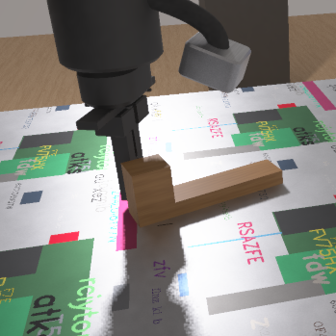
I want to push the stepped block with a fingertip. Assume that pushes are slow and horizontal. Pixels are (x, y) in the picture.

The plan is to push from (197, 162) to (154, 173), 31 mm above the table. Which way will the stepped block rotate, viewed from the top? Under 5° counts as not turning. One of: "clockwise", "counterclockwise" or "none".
none
